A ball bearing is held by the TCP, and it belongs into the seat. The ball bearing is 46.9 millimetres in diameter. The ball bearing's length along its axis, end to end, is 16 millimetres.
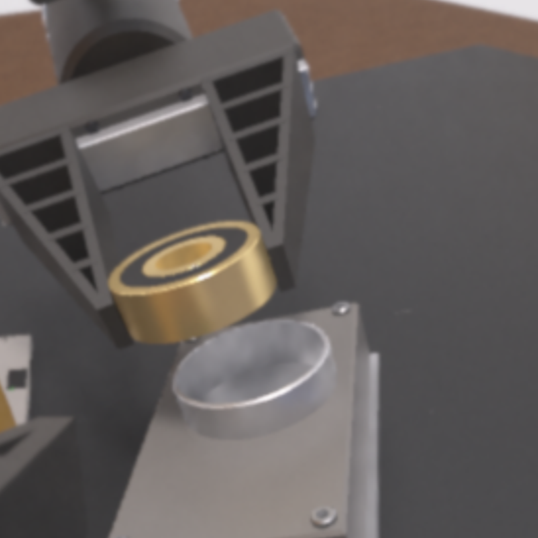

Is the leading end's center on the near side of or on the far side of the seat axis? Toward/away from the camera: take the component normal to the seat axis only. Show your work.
Leading end at (202, 304), seat at (249, 360)
Gap along the axis ≈ 19.7 mm
Pushed straight in, it lands at (221, 359)
Its miss has a component of 9.3 px to the far side
Scale that way ≈ 1.48 px/mm
Offset = 9.3 / 1.48 = 6.3 mm
So: Far side
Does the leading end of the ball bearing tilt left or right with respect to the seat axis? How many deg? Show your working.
Leading end at (202, 304)
10 mm back along its center line: (190, 273)
If it were straight, that would be at (191, 273)
The difference has a component of 1.3 px left
At about 3.4 px/mm, that's 1.3 / 3.4 = 0.4 mm
Its back end leans asin(0.4 / 10) = 2° that way, so its leading end points right
So: 2 degrees right
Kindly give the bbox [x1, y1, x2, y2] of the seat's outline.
[176, 321, 323, 403]
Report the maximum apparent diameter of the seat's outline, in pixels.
152
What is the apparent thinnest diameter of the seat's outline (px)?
71
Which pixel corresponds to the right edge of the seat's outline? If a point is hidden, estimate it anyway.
(321, 336)
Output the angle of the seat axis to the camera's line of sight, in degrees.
62
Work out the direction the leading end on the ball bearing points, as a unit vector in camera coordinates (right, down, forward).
[0.28, 0.80, 0.54]
